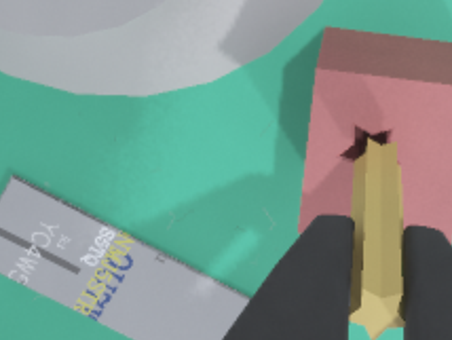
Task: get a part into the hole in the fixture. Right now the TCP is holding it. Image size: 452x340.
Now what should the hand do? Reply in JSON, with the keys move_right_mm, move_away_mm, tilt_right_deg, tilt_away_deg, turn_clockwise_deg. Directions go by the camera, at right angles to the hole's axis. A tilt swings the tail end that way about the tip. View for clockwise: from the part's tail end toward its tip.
{"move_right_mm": -1.9, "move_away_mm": -0.2, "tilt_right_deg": 0, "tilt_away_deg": -1, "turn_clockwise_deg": -1}
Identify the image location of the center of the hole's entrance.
(369, 151)
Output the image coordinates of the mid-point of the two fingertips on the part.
(377, 235)
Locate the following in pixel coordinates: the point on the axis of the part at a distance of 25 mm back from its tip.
(378, 220)
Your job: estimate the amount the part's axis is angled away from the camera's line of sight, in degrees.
25
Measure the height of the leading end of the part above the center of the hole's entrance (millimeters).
2.7
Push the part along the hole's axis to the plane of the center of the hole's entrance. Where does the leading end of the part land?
(378, 152)
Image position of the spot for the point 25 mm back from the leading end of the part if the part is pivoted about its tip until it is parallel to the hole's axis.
(378, 217)
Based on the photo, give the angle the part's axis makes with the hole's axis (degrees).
1
